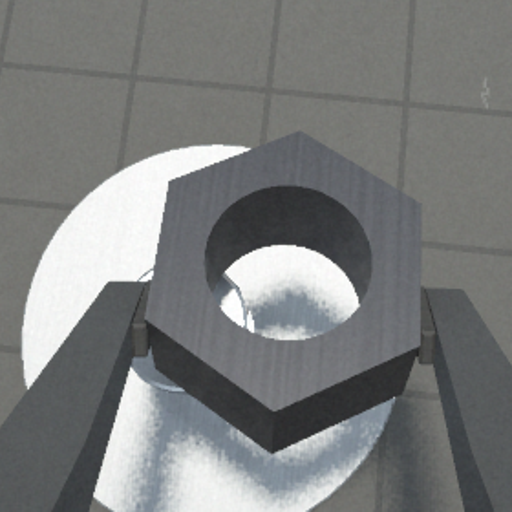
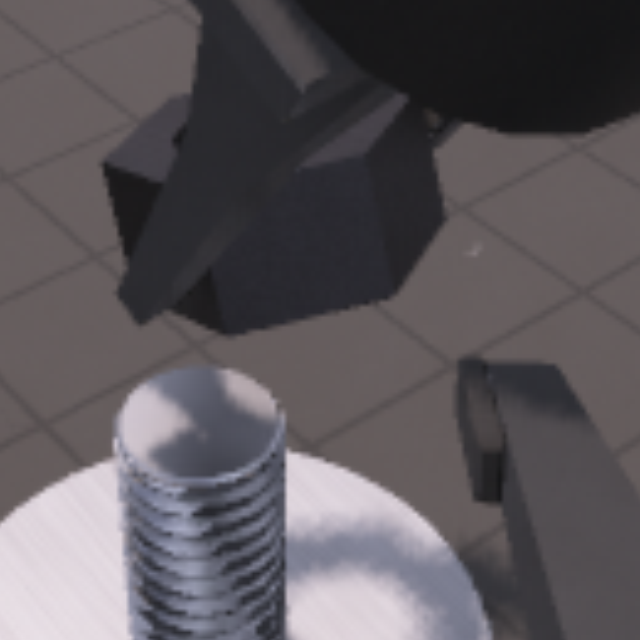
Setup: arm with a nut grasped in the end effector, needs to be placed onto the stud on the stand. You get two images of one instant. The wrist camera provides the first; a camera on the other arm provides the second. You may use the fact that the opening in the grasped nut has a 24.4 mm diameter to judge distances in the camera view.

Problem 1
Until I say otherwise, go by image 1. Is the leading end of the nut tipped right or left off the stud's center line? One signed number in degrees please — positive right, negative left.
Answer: -2
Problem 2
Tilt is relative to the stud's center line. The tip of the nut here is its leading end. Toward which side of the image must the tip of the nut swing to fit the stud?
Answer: Right
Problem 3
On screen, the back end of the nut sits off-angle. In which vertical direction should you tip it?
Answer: Down
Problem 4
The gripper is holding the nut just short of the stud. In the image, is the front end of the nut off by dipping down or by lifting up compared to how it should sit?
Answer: down
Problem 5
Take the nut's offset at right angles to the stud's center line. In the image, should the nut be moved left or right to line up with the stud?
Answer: Left
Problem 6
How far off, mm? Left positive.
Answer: -18.1 mm
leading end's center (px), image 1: [284, 314]
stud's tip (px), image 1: [182, 323]
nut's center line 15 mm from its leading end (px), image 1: [287, 274]
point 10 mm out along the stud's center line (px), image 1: [177, 318]
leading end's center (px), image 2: [291, 259]
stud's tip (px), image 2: [199, 420]
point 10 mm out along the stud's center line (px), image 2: [196, 364]
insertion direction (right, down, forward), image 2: [0.03, 0.87, 0.50]
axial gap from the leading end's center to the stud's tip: 17.7 mm
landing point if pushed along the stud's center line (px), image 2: [292, 357]
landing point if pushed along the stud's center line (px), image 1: [284, 322]
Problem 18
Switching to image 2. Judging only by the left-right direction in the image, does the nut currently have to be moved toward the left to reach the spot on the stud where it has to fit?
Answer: Yes
